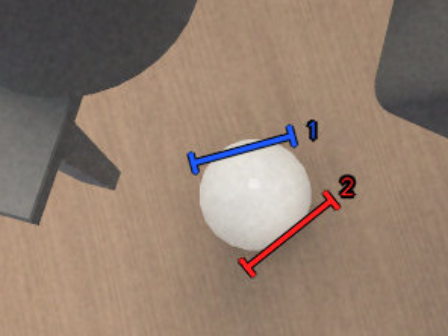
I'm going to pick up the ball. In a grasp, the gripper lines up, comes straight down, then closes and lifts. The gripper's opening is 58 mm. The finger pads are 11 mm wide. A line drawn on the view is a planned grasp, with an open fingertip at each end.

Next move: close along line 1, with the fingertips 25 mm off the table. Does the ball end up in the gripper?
No.
